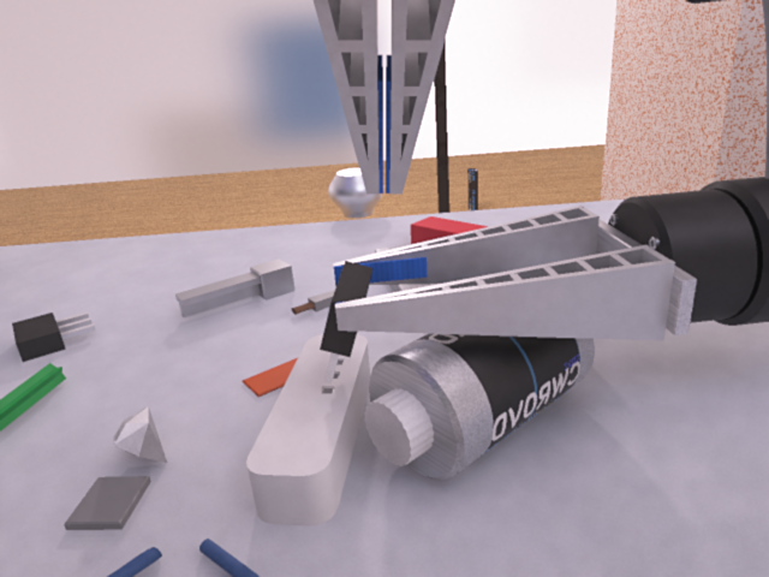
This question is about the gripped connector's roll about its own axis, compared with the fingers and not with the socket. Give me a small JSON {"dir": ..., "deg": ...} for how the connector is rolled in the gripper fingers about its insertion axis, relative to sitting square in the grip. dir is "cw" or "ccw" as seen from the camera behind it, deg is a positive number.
{"dir": "cw", "deg": 9.1}

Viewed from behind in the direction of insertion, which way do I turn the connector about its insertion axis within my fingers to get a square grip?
Anticlockwise

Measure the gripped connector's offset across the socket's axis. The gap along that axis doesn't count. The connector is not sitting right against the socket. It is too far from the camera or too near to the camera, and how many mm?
Too near to the camera, by 3.3 mm.

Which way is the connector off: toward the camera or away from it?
Toward the camera, 3.3 mm.

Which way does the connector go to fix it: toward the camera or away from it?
Away from the camera, 3.3 mm.

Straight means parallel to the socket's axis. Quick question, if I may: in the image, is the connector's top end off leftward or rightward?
It is off 17.1° rightward.

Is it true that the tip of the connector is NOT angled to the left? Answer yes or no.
no

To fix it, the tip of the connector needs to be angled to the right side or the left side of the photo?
It needs to be angled to the right side.

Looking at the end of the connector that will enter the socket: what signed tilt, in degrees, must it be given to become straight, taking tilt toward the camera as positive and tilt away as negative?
9.0°

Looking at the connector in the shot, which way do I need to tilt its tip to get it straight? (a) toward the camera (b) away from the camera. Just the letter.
a

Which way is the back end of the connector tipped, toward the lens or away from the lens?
Toward the lens
